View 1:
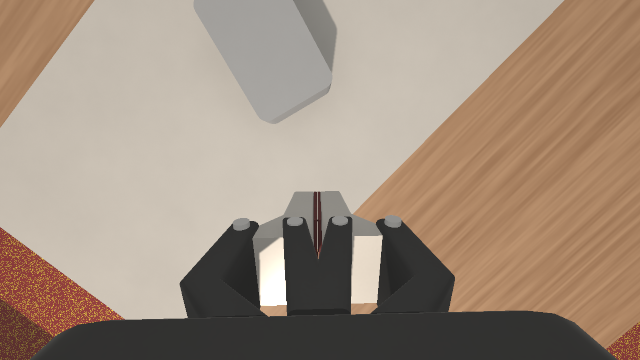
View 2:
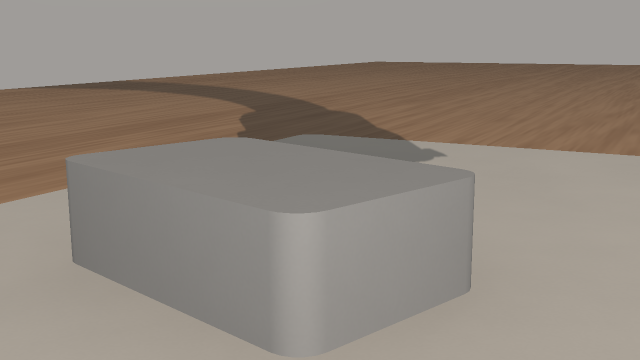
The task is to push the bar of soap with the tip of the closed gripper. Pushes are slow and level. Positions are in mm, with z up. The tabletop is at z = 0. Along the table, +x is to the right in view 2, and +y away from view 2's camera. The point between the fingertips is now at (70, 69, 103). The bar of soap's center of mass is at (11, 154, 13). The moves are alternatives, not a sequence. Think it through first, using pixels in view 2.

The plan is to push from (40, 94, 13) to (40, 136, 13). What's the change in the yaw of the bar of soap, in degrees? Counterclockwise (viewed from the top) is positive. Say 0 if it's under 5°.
Center of mass: (258, 218)
Path: (403, 311) to (380, 242)
Looking along the push, its line passes 28 mm right of the center of mass.
Pushing on the right turns it counterclockwise.
Answer: 14

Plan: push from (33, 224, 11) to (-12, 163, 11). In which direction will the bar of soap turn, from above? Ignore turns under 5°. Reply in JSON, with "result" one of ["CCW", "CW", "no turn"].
Center of mass: (258, 218)
Path: (340, 176) to (171, 220)
Looking along the push, its line passes 23 mm right of the center of mass.
Pushing on the right turns it counterclockwise.
Answer: {"result": "CCW"}

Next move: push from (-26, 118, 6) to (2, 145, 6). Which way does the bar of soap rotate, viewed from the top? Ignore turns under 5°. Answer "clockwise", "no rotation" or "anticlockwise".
Center of mass: (258, 218)
Path: (57, 299) to (217, 257)
The line of the push goes through the center of mass.
That leaves almost no lever to turn it.
Answer: no rotation
